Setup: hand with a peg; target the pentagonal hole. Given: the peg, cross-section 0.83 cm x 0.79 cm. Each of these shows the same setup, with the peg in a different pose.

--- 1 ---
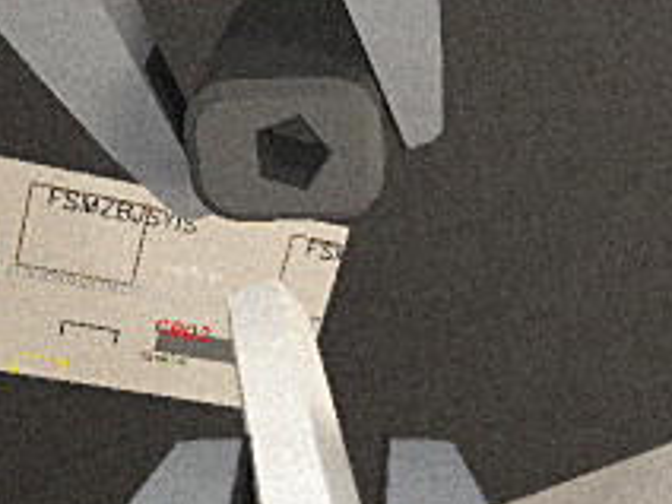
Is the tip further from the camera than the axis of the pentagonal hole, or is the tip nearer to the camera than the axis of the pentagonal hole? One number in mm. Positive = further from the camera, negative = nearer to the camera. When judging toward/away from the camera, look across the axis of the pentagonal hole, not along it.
0.0

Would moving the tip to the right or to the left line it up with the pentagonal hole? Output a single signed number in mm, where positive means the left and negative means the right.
+1.7

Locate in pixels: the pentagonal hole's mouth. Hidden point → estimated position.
(289, 154)

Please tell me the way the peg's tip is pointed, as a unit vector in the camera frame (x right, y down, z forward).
[-0.19, -0.51, 0.84]

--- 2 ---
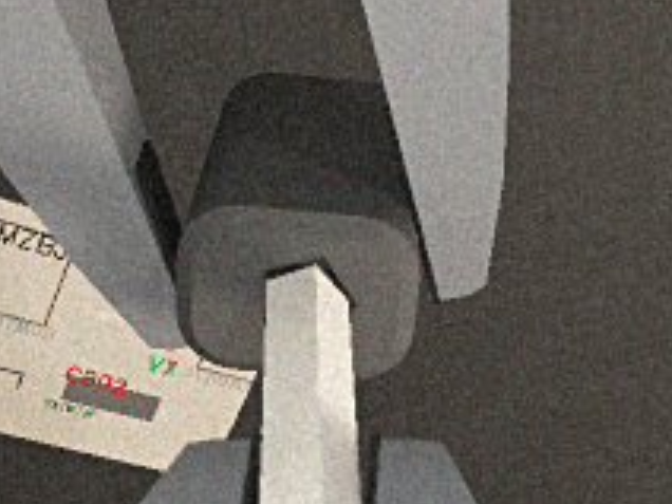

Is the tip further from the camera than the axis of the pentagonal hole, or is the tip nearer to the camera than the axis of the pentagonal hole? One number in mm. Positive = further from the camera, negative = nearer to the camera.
-1.6

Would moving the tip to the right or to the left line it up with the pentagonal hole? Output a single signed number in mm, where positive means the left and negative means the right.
0.0

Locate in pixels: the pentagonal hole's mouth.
(304, 302)

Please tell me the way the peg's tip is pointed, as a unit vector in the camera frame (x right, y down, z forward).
[-0.07, -0.55, 0.83]

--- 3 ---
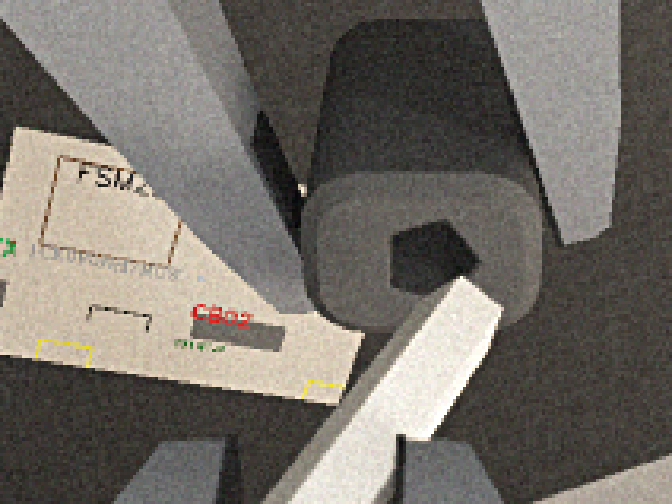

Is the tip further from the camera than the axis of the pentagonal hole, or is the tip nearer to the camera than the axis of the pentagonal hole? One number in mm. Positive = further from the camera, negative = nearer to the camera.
+1.7

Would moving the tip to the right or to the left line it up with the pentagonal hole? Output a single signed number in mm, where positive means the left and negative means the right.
+3.4

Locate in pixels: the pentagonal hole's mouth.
(429, 263)

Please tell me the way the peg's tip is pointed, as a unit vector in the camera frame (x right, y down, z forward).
[0.33, -0.50, 0.80]
